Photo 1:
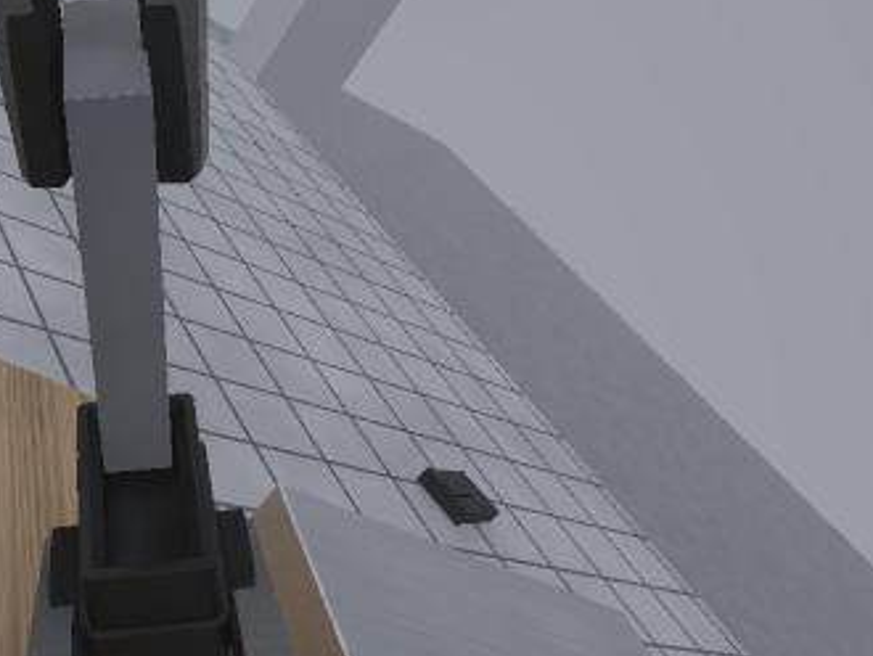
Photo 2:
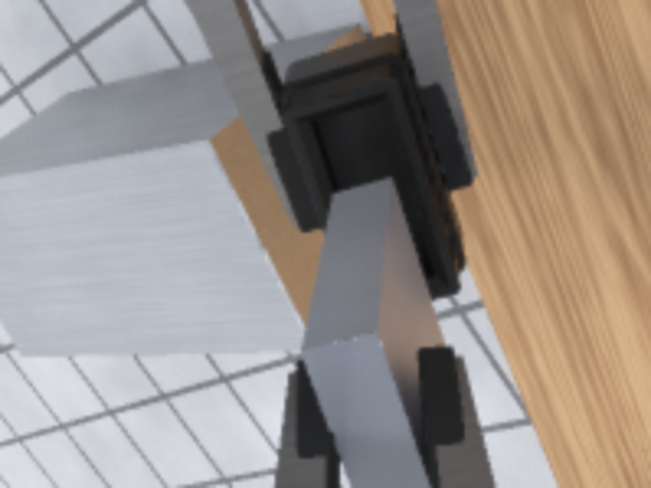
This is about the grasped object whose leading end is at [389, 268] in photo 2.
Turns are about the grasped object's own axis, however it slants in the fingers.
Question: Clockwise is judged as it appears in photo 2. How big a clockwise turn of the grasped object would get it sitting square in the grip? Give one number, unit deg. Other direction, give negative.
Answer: 12
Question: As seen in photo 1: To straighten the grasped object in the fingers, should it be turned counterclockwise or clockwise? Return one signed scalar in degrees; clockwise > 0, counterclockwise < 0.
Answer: 12
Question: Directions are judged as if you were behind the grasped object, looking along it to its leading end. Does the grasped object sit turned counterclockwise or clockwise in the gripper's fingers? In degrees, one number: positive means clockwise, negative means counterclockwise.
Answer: -12
